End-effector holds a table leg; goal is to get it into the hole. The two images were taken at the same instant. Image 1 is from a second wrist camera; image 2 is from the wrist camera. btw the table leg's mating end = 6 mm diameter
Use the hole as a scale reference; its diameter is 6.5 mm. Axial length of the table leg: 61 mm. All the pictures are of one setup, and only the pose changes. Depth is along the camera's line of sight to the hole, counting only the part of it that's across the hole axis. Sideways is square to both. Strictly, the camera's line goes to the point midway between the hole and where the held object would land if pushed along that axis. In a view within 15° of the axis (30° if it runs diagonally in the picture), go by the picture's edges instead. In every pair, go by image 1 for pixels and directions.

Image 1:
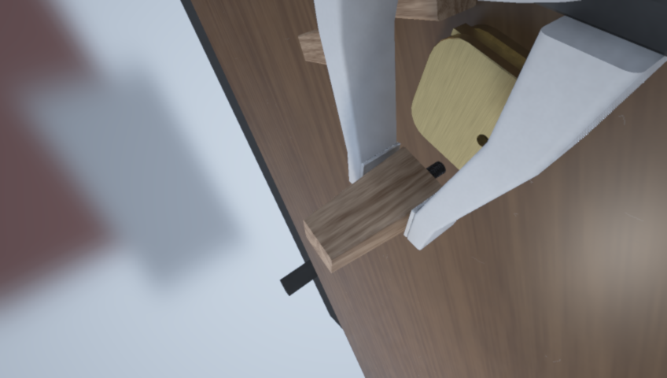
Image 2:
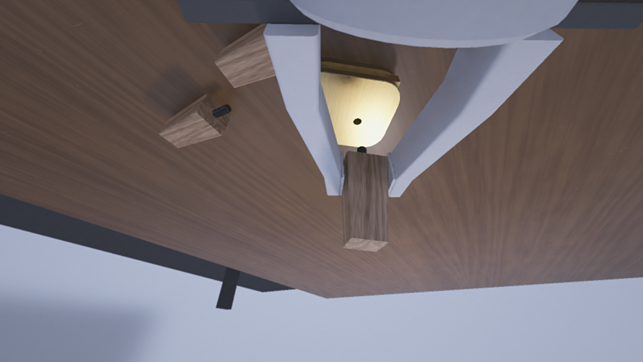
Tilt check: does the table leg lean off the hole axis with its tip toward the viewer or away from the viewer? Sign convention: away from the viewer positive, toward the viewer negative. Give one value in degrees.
-5.0
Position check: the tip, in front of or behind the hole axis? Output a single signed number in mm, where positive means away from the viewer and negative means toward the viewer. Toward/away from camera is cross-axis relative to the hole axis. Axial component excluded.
-2

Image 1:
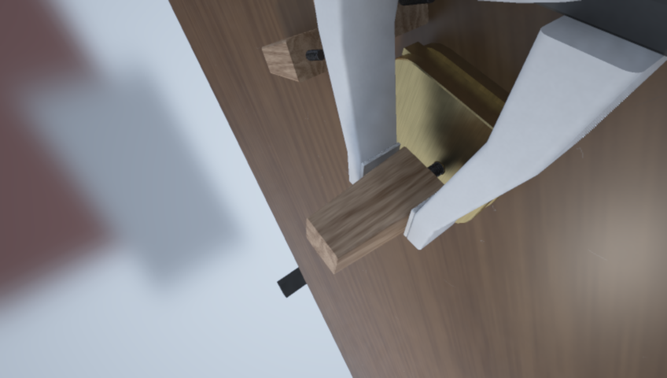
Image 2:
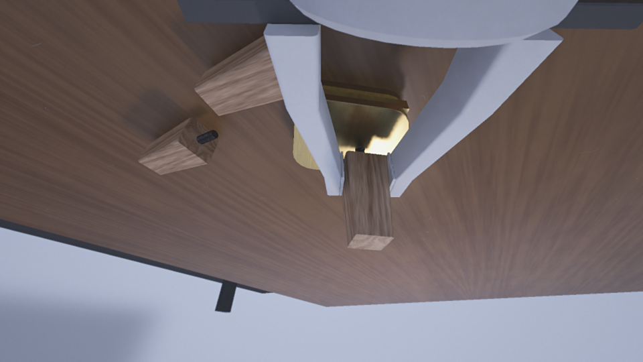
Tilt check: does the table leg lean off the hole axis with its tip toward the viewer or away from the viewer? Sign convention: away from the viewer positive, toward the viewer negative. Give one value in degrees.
0.0
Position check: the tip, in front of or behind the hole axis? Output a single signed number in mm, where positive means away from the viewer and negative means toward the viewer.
0

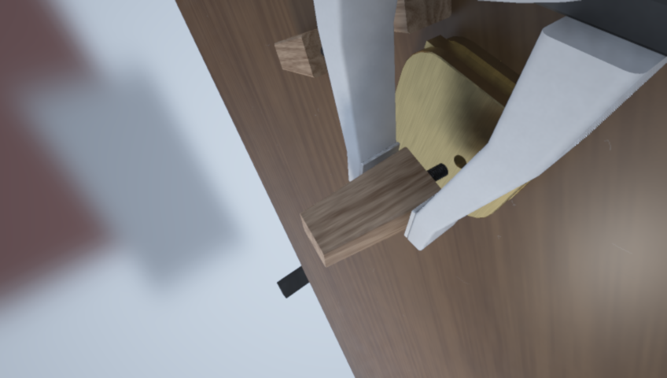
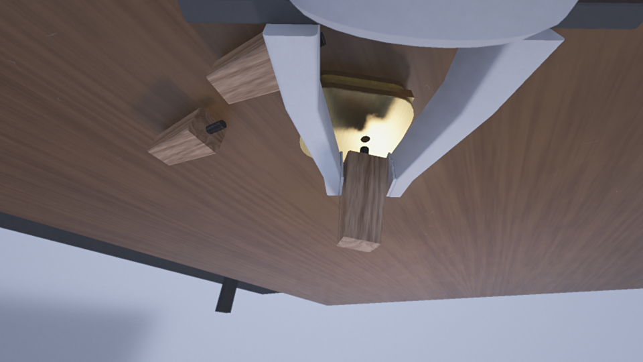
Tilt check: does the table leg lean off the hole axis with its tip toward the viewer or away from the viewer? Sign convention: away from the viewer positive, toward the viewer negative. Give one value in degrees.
-8.1
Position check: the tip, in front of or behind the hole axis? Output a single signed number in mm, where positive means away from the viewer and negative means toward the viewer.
0

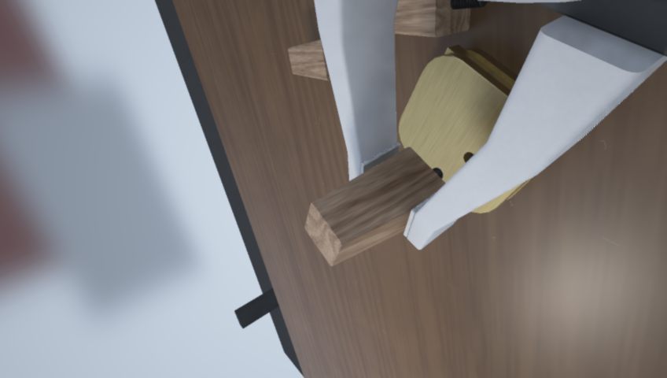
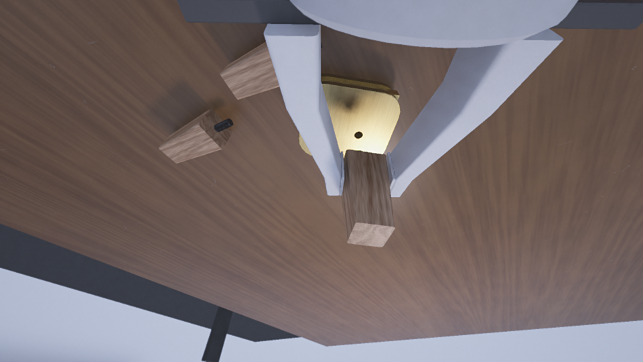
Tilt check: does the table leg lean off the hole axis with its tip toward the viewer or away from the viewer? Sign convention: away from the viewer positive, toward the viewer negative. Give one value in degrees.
-0.6
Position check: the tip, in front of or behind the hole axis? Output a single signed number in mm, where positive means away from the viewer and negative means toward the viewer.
+1

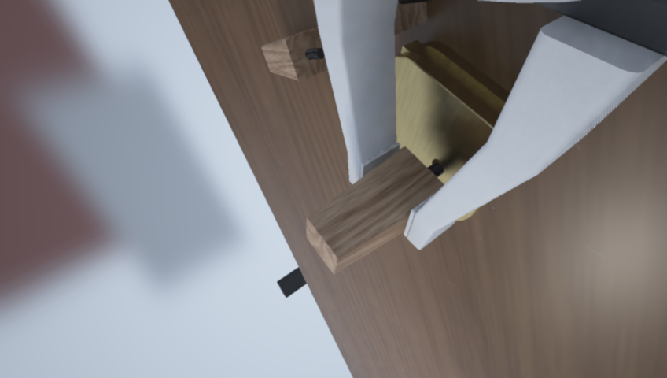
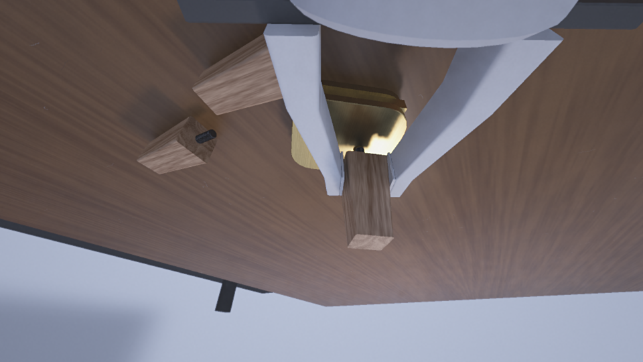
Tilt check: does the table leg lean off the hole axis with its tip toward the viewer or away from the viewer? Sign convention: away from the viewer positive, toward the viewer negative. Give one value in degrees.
0.0
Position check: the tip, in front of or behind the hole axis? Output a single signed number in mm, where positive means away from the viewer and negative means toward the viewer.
0

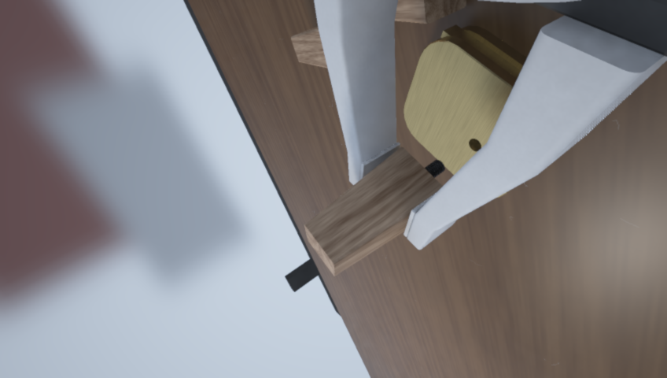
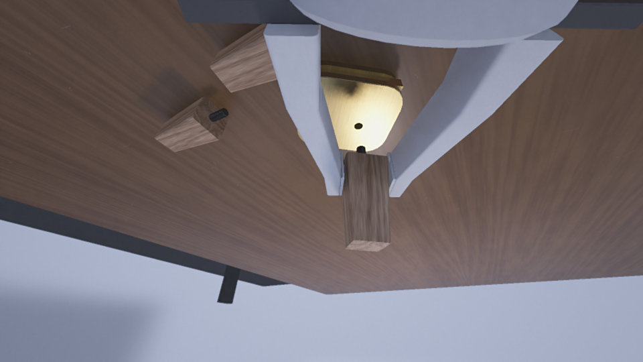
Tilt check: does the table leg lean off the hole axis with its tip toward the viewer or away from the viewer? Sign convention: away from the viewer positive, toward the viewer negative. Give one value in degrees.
-4.6
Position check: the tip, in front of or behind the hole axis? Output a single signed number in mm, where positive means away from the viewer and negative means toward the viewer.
-2
